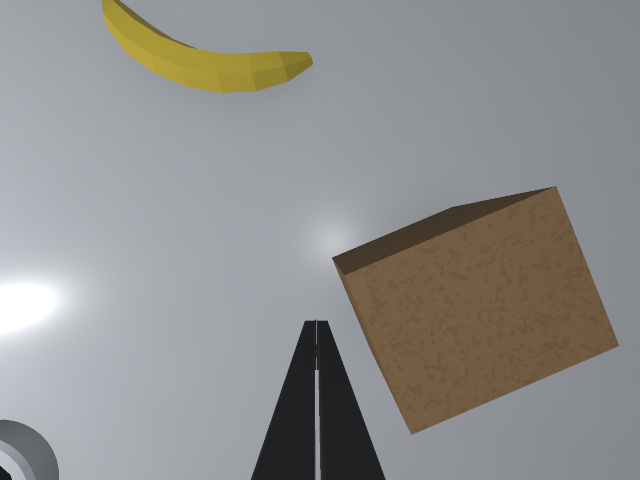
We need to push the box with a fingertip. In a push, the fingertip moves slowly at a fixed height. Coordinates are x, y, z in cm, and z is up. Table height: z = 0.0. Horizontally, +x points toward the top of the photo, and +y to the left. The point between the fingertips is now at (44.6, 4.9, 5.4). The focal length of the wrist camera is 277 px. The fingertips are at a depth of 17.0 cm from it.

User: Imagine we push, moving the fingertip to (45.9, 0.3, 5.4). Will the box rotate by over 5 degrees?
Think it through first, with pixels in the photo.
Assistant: The push goes from (316, 327) to (390, 306).
In the photo, it goes mostly right.
The center of mass is at (437, 290). Projected to the push's height, it's at (441, 291).
The push's line passes through the center of mass.
Pushing right, through the center of mass, slides it with almost no turn.
Answer: No.
